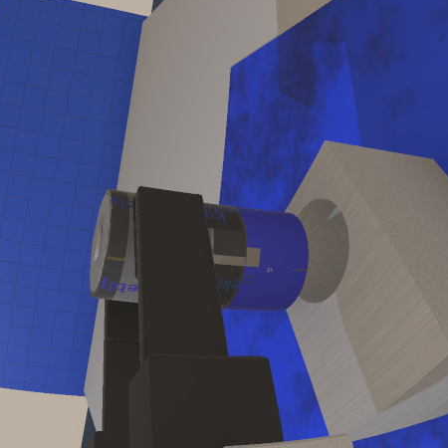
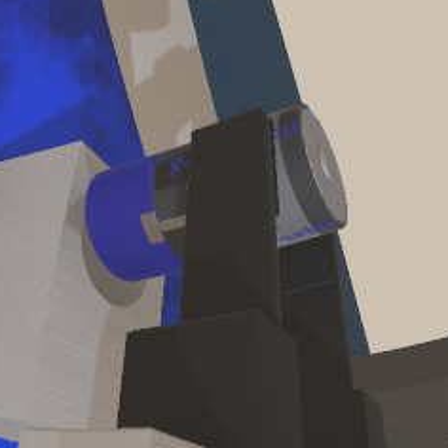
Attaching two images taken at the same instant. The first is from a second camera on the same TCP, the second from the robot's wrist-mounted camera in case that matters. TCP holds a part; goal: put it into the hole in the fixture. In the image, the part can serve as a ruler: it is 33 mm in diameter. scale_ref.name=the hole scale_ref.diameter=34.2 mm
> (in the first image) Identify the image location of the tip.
(282, 261)
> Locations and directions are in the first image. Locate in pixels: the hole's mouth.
(315, 250)
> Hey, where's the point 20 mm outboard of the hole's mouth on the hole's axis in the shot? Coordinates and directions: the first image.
(263, 247)
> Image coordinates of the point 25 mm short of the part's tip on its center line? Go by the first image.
(213, 256)
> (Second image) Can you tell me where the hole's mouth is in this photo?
(117, 251)
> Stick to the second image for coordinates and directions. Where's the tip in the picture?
(120, 225)
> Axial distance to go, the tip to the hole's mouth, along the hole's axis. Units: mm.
7.0 mm
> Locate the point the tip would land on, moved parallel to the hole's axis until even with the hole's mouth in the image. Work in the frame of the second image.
(100, 229)
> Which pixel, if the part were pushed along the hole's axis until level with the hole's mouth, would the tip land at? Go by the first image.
(299, 262)
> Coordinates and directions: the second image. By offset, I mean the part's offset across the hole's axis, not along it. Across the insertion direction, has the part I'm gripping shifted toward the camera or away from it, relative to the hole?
It has shifted toward the camera.
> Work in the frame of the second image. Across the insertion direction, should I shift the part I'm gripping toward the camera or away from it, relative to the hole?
I should shift it away from the camera.
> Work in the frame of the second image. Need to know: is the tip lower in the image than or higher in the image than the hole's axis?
Higher
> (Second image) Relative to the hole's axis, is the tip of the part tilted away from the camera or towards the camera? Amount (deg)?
0.1 degrees towards
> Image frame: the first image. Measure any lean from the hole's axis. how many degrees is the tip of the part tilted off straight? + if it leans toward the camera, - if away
+3.2°
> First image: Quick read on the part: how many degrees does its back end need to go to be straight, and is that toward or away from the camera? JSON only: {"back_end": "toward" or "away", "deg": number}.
{"back_end": "toward", "deg": 3.2}
